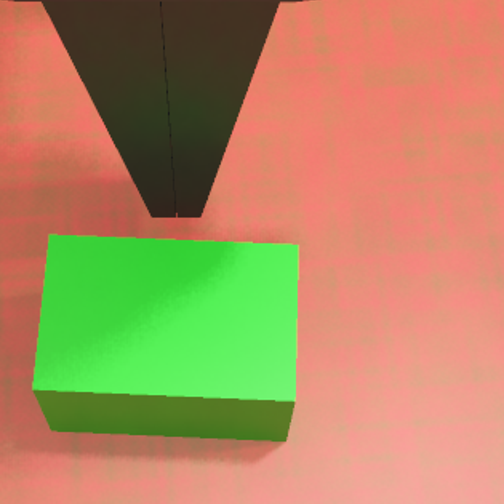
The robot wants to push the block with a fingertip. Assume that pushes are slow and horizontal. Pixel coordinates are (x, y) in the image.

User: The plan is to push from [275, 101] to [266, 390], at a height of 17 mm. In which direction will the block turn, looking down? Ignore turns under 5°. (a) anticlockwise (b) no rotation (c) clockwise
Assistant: c
